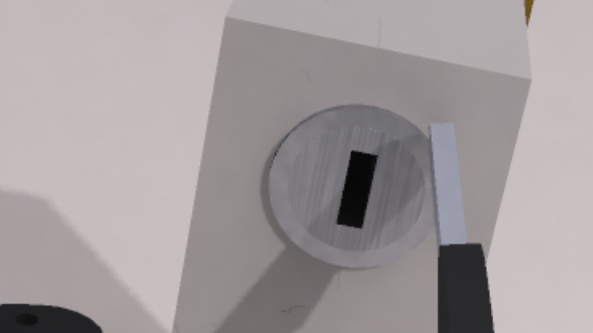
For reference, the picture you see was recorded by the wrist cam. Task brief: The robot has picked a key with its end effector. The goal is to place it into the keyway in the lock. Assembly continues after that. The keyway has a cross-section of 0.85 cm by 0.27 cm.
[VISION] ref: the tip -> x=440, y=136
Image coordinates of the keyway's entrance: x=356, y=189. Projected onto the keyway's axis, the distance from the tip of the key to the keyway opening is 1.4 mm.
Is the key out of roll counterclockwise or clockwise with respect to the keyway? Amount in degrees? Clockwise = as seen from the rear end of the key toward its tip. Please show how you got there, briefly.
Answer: Across its tip, its midline runs from x=428, y=136 to x=451, y=135
Matched to the keyway, that would run from x=428, y=134 to x=451, y=137
So it's rolled about 12° counterclockwise
Answer: Counterclockwise, 12°
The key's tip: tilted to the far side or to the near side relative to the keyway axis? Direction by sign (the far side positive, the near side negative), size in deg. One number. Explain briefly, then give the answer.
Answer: Tip at x=440, y=136
20 mm back along its center line: x=453, y=275
If it were straight, that would be at x=435, y=225
The difference has a component of 53.1 px to the far side
At about 10.08 px/mm, that's 53.1 / 10.08 = 5.3 mm
Its rear end leans asin(5.3 / 20) = 15° that way, so its tip points to the near side
Answer: -15
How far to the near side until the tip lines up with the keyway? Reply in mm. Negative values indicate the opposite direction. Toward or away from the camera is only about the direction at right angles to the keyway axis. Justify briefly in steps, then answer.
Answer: Tip at x=440, y=136, keyway at x=356, y=189
Gap along the axis ≈ 1.4 mm
Pushed straight in, it lands at x=440, y=130
Its miss has a component of 67.6 px to the near side
Scale that way ≈ 9.03 px/mm
Offset = 67.6 / 9.03 = 7.5 mm
Answer: -7.5
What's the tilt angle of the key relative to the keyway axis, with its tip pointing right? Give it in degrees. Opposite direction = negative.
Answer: -6
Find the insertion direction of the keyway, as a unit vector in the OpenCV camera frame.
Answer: [-0.03, -0.37, 0.93]
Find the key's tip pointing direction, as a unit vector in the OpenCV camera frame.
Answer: [-0.10, -0.61, 0.78]
